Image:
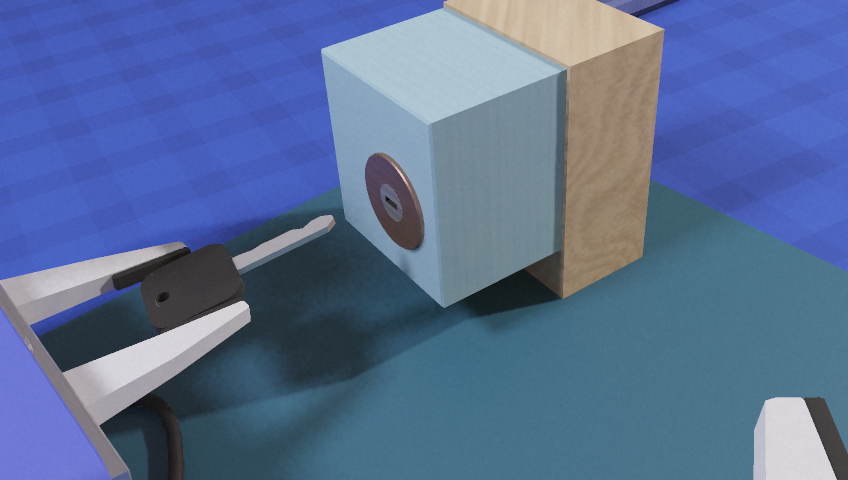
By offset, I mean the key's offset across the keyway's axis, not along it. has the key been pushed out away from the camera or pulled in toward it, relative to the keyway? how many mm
pulled in toward the camera, 4.1 mm
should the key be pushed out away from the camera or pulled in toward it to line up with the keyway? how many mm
pushed out away from the camera, 4.1 mm
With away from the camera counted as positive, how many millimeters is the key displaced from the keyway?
-4.1 mm
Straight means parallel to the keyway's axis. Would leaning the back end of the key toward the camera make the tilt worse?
No
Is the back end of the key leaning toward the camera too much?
No
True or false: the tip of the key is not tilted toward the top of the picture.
False
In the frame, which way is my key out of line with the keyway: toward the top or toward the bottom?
top
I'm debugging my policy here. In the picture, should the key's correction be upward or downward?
Downward
